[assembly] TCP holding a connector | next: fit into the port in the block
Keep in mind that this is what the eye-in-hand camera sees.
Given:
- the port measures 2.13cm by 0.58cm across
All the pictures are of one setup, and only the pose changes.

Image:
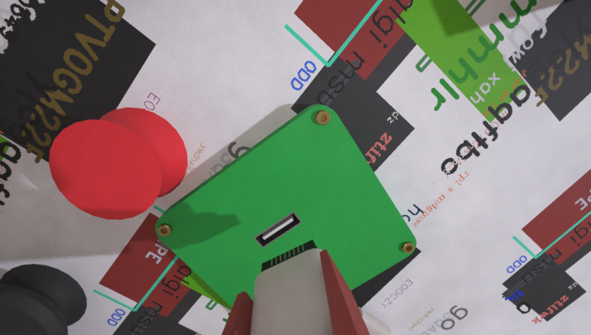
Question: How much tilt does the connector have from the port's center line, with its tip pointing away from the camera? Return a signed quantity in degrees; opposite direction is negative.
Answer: 0

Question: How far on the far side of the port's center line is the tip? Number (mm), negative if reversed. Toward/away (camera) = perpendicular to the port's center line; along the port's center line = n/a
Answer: -3.3

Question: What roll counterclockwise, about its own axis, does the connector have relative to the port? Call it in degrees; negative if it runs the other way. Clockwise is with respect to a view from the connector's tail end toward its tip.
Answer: -8

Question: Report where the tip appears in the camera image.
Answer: (290, 256)

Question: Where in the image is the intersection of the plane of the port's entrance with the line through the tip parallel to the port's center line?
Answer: (287, 223)

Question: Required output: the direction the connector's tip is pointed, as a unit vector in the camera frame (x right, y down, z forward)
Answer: [-0.07, -0.32, 0.94]

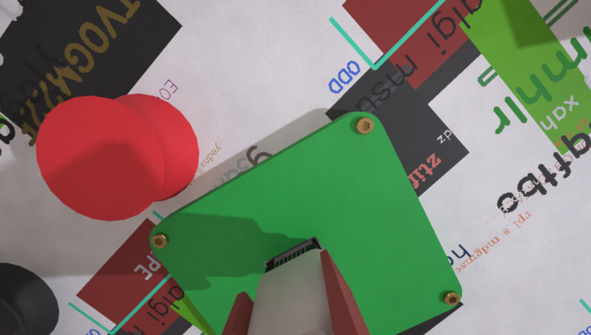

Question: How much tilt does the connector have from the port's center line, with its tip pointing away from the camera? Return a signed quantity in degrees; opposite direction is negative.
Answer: 0

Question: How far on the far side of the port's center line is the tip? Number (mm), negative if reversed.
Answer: 0.0

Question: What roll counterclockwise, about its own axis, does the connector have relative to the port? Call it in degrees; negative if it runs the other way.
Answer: 0

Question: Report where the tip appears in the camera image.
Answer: (293, 260)

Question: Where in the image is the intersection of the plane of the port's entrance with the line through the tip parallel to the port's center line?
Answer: (293, 256)

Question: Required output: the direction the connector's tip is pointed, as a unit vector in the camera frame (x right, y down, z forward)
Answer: [0.00, -0.22, 0.97]

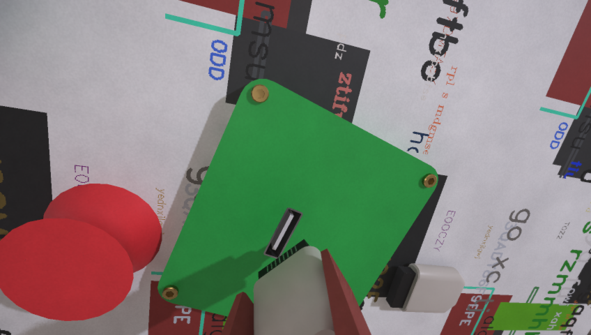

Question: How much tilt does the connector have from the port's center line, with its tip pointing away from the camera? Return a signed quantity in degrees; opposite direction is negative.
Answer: 3

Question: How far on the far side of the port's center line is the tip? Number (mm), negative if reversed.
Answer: 4.5

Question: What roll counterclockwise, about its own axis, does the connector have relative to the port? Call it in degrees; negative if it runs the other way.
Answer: -28

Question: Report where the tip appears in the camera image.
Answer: (285, 259)

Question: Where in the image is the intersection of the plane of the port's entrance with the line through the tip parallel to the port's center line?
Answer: (281, 244)

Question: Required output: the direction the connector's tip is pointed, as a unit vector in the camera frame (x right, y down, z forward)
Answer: [-0.15, -0.26, 0.95]

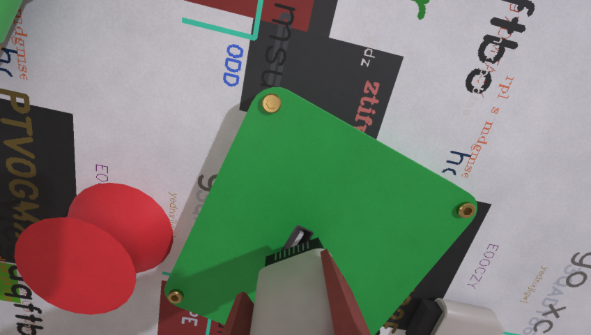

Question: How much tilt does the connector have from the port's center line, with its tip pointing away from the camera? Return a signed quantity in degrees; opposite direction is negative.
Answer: -6

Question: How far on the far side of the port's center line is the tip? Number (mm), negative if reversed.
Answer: -1.6

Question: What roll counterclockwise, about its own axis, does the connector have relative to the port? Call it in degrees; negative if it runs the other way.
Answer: -37

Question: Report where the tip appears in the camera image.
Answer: (294, 251)

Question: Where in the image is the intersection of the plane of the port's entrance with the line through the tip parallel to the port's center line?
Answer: (294, 248)

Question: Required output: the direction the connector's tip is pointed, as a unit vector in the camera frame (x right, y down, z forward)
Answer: [-0.01, -0.42, 0.91]

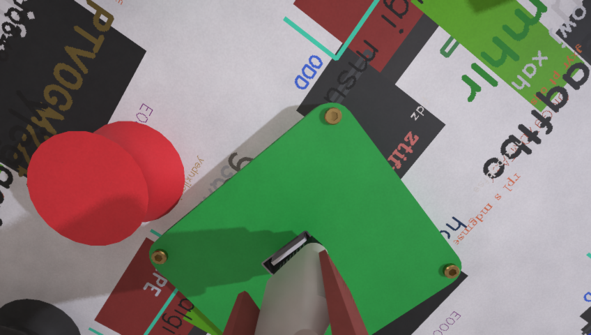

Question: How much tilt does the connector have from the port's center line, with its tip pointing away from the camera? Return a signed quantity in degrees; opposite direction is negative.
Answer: -3

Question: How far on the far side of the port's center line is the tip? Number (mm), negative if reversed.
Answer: -1.1

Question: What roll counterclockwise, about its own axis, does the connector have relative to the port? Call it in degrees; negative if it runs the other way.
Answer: 8

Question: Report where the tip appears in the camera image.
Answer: (297, 257)

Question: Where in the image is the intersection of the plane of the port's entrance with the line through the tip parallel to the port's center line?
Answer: (297, 250)

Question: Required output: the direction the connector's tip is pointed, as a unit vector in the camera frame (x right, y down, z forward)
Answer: [0.06, -0.27, 0.96]

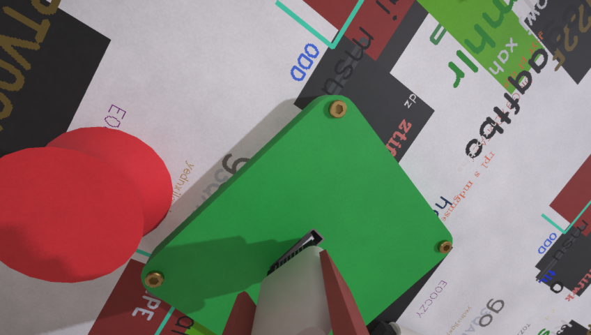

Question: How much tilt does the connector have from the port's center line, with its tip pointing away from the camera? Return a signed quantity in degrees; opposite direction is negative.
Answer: 6

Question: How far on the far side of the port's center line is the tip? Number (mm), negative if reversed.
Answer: 0.9

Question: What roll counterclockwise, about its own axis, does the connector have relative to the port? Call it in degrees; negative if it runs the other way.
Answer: -3

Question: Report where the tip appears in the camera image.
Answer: (293, 260)

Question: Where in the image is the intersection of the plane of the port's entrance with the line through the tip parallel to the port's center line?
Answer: (292, 257)

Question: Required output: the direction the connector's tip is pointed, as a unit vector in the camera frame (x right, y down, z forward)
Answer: [0.00, -0.22, 0.97]
